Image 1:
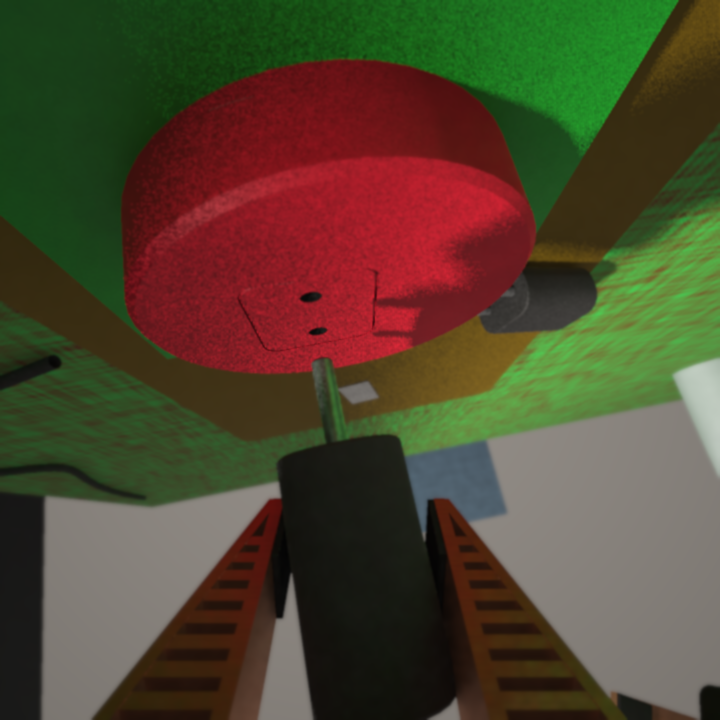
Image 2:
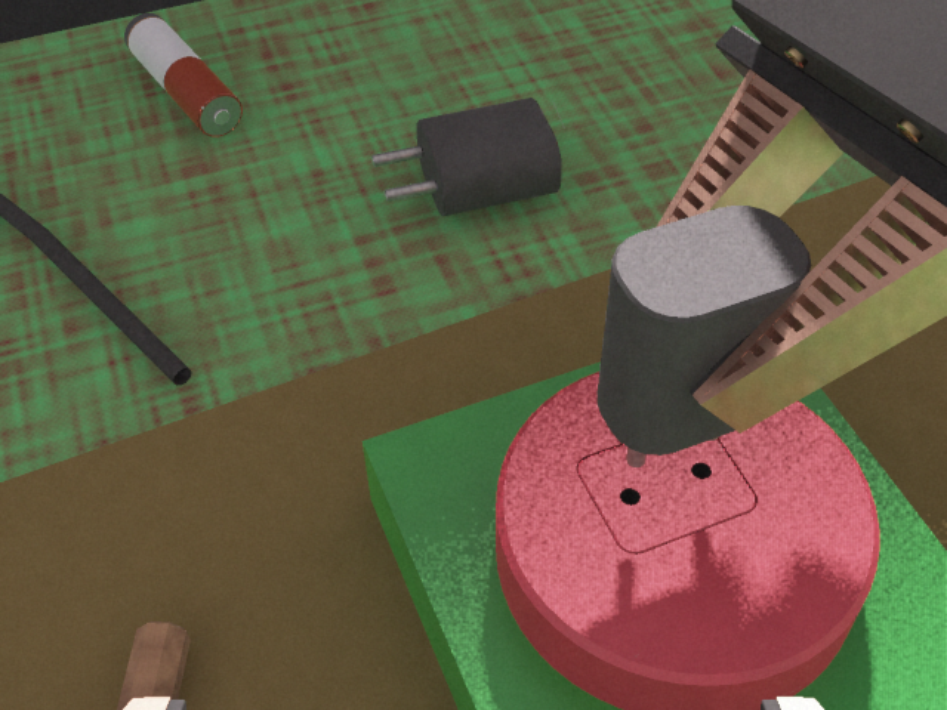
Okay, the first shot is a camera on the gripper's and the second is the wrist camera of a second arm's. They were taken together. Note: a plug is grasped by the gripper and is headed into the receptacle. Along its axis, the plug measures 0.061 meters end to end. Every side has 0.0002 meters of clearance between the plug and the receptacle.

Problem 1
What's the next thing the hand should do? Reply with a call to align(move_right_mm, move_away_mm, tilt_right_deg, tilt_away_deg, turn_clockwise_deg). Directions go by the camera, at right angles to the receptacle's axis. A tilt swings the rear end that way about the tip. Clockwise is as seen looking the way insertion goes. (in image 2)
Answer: align(0.1, -0.2, 0, 0, 0)
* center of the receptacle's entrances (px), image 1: (314, 315)
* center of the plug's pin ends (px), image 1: (324, 373)
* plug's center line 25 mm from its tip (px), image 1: (346, 488)
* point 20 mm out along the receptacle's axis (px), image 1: (330, 397)
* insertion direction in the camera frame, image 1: [-0.20, -0.92, 0.33]
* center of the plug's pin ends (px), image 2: (672, 447)
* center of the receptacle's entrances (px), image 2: (666, 483)
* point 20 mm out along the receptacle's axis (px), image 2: (676, 434)
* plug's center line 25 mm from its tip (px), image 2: (687, 379)
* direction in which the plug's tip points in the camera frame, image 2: [0.01, 0.64, 0.77]
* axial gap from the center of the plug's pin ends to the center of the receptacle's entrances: 1.44 cm
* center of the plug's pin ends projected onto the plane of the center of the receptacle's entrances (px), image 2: (665, 482)
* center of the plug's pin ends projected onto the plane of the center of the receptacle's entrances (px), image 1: (313, 315)
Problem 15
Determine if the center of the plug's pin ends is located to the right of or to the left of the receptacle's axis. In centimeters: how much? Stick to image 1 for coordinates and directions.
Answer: 0.02 cm left
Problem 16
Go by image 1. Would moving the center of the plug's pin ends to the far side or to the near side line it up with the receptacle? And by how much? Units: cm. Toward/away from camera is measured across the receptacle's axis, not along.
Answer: 0.00 cm
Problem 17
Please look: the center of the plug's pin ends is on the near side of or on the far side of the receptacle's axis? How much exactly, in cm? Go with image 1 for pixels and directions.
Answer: 0.00 cm
